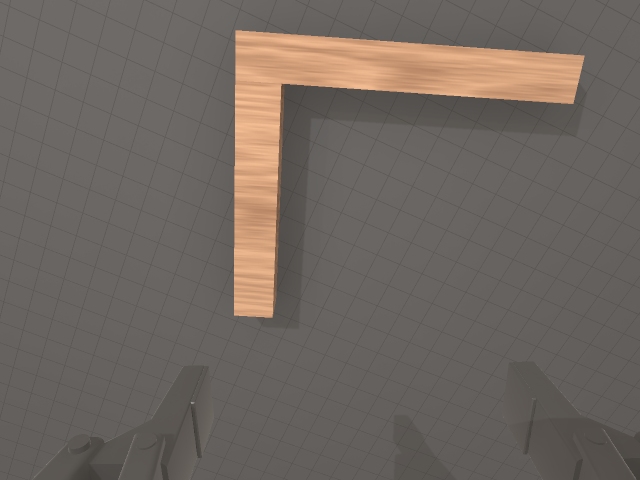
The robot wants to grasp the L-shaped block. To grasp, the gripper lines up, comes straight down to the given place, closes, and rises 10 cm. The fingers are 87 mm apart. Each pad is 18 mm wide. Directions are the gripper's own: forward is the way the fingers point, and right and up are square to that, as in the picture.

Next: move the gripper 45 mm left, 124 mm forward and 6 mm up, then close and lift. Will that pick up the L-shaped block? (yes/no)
yes

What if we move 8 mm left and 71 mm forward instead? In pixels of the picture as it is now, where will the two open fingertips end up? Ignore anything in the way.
[227, 288] and [426, 286]

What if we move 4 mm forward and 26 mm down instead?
[221, 450] and [491, 447]

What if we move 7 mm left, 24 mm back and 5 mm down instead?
[165, 468] and [510, 465]

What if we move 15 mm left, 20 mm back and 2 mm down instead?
[140, 447] and [475, 444]
